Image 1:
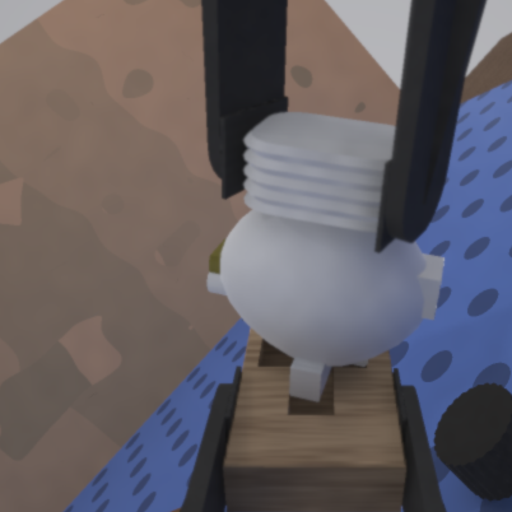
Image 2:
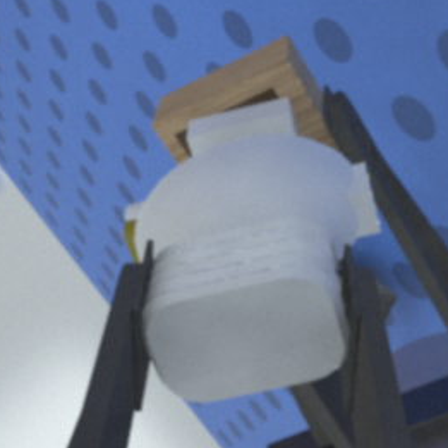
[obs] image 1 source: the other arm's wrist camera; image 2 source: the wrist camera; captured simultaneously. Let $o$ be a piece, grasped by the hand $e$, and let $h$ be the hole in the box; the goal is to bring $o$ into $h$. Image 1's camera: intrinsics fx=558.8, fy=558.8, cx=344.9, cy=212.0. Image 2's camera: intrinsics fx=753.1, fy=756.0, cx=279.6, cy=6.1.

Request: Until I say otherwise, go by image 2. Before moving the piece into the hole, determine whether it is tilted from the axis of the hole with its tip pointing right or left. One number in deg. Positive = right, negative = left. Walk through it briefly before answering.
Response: Tip at (252, 149)
50 mm back along its center line: (247, 282)
If it were straight, that would be at (239, 286)
The difference has a component of 8.5 px right
At about 5.04 px/mm, that's 8.5 / 5.04 = 1.7 mm
Its tail end leans asin(1.7 / 50) = 2° that way, so its tip points left
Final answer: -2
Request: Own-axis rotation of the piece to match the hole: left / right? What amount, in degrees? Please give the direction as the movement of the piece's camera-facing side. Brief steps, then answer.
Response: Across its tip, its midline runs from (206, 160) to (297, 138)
Matched to the hole, that would run from (211, 169) to (293, 128)
So it's rolled about 14° right
Final answer: Left, 14°
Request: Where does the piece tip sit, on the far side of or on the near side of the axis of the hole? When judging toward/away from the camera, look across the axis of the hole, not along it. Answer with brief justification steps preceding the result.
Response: Image 2: tip at (252, 149), hole at (250, 154)
Image 1: tip at (317, 366), hole at (312, 372)
Let g be the gap along the axis, d the offset away from image 2's camera, and s the offset to the right in image 2
s ≈ 0.2 mm
In image 2 it looks -1.4 mm out along the axis: 0.54 g + 0.84 d = -1.4
In image 1 it looks 1.6 mm out along the axis: 0.74 g - 0.55 d - 0.39 s = 1.6
Solving: g = 0.7 mm, d = -2.1 mm
Final answer: Near side
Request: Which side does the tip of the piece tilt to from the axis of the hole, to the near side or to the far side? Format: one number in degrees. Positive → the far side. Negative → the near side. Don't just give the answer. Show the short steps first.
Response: If it were straight, the piece would be seen about 32° from end-on
It's seen about 31° from end-on
Its tail end leans 32 - 31 = 1° to the near side, so its tip points to the far side
Final answer: 1
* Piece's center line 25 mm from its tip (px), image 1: (323, 288)
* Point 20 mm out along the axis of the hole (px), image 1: (313, 311)
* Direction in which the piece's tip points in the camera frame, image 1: [-0.08, 0.89, 0.45]
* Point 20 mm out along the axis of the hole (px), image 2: (246, 201)
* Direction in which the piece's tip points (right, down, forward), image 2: [-0.02, -0.35, 0.94]
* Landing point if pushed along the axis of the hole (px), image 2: (252, 147)
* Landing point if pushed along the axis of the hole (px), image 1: (317, 368)
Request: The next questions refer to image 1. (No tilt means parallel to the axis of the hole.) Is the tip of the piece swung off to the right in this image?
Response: No.
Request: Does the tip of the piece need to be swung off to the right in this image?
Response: Yes.
